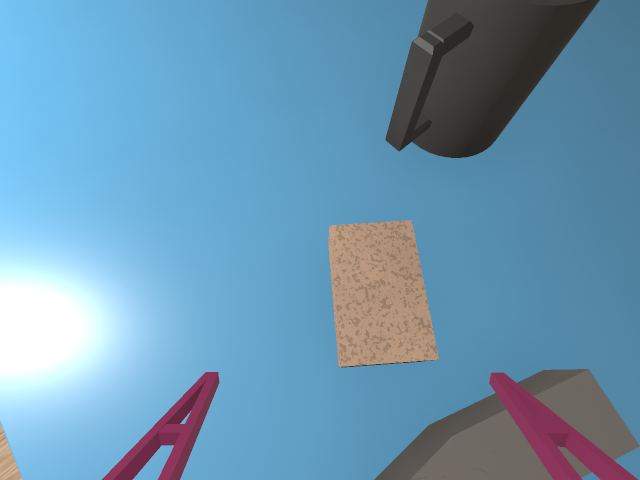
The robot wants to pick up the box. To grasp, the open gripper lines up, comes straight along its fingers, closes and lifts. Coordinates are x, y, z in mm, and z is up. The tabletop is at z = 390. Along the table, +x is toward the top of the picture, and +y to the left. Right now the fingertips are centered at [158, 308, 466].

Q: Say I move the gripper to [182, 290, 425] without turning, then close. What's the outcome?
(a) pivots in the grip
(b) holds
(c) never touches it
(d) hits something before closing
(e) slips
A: c

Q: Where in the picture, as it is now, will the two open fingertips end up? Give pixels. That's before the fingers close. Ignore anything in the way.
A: [291, 320] and [475, 320]
